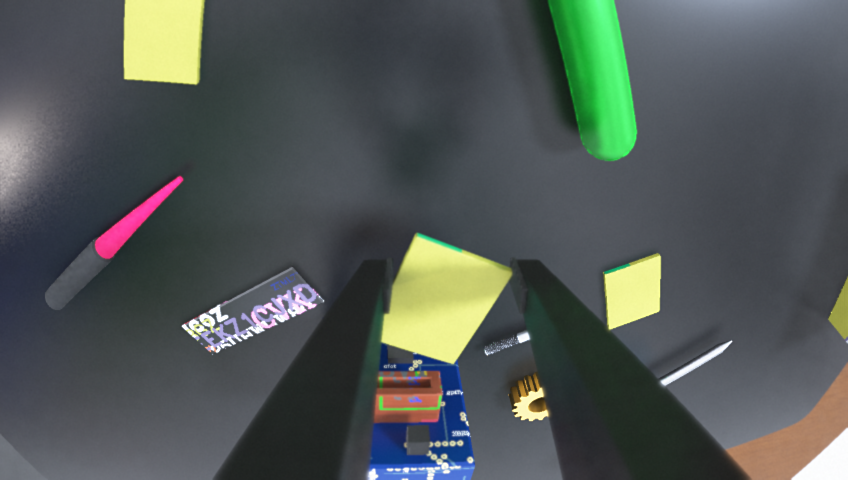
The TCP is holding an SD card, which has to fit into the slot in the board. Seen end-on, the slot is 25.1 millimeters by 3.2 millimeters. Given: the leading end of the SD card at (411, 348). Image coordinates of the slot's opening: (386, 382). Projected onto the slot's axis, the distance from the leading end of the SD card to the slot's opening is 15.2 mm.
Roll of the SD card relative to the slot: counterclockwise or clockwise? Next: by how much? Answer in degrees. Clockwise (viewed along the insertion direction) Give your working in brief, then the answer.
Across its leading end, its midline runs from (367, 334) to (452, 361)
Matched to the slot, that would run from (367, 337) to (452, 358)
So it's rolled about 5° clockwise
Answer: clockwise, 5°
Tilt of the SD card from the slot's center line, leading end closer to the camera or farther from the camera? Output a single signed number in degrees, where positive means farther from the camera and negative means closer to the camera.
-3
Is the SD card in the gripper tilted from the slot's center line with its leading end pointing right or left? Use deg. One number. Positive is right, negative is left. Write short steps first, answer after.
Leading end at (411, 348)
30 mm back along its center line: (462, 260)
If it were straight, that would be at (418, 255)
The difference has a component of 45.0 px right
At about 4.49 px/mm, that's 45.0 / 4.49 = 10.0 mm
Its tail end leans asin(10.0 / 30) = 19° that way, so its leading end points left
Answer: -19
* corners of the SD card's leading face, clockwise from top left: (368, 332), (452, 358), (453, 364), (367, 337)
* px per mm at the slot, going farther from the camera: 2.7
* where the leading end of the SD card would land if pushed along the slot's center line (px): (408, 384)
